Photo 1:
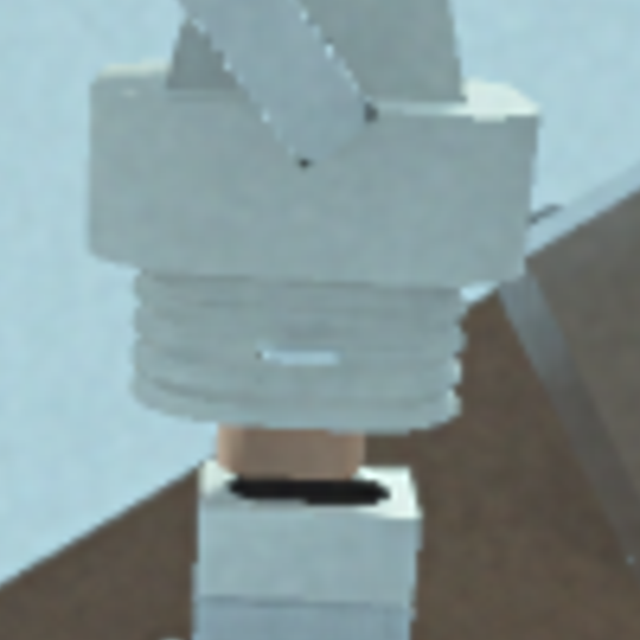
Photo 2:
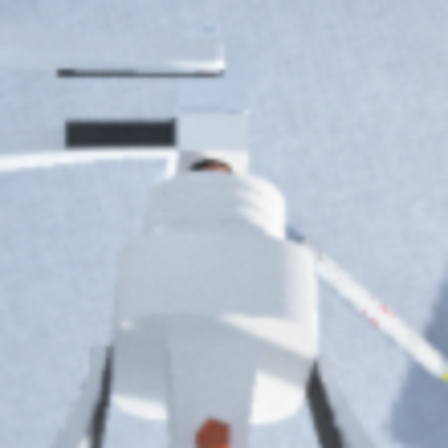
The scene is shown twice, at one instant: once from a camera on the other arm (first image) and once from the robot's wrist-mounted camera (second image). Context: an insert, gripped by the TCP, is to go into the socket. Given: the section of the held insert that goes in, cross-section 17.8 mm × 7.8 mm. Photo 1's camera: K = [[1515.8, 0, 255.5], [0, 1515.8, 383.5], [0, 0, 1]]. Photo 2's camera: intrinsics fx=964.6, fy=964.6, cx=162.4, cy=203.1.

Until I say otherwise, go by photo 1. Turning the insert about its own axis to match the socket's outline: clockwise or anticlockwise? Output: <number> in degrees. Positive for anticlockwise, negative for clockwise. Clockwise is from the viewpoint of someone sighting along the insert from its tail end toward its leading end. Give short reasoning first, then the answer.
Across its leading end, its midline runs from (219, 463) to (357, 470)
Matched to the socket, that would run from (219, 463) to (357, 470)
So it's rolled about 0°
Final answer: 0
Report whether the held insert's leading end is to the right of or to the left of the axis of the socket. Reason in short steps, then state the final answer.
Leading end at (288, 467), socket at (307, 488)
Gap along the axis ≈ 2.4 mm
Pushed straight in, it lands at (287, 485)
Its miss has a component of 20.5 px to the left
Scale that way ≈ 8.31 px/mm
Offset = 20.5 / 8.31 = 2.5 mm
Final answer: left
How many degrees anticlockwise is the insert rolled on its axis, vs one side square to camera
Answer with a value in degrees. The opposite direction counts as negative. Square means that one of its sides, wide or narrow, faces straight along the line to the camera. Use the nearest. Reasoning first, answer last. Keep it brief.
Across its leading end, its midline runs from (219, 463) to (357, 470)
Square to the camera, that would run from (219, 462) to (358, 471)
So it's rolled about 2° anticlockwise
Final answer: +2
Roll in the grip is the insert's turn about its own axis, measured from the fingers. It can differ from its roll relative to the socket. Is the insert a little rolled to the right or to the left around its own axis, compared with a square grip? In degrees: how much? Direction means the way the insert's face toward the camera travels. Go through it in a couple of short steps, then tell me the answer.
Across its leading end, its midline runs from (219, 463) to (357, 470)
Square in the fingers, that would run from (219, 463) to (357, 470)
So it's rolled about 0°
Final answer: 0°
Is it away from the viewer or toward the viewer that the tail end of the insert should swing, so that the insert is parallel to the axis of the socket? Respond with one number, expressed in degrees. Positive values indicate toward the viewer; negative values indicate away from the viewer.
0
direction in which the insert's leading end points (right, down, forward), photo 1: [-0.05, 0.95, 0.30]
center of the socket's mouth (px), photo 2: (209, 186)
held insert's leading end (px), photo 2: (212, 188)
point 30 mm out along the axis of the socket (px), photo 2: (207, 301)
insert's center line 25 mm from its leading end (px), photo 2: (211, 285)
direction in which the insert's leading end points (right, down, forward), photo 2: [0.04, -0.82, 0.58]
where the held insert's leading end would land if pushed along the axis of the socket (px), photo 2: (213, 179)
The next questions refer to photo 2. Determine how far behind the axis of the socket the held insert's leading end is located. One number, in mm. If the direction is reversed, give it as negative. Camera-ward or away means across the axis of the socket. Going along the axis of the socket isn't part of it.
-2.4
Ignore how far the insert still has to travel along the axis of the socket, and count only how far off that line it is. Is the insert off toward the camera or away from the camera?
toward the camera
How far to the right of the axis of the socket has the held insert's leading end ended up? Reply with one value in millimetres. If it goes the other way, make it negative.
+0.8
